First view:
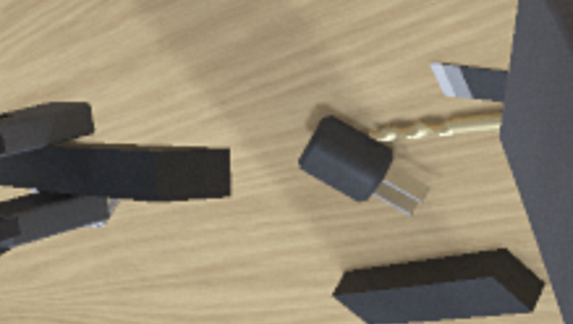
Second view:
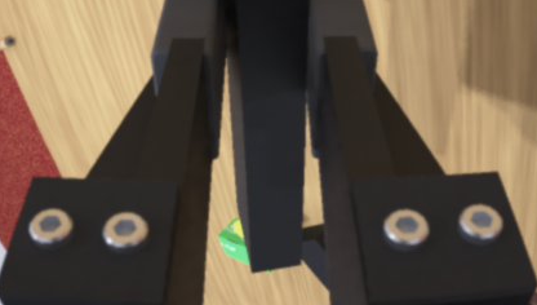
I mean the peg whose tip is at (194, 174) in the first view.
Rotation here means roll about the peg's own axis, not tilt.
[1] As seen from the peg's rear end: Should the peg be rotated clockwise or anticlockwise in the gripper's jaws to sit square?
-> Clockwise
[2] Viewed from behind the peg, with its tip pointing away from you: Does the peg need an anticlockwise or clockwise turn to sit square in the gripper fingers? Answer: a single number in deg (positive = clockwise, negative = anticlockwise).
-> 10.5
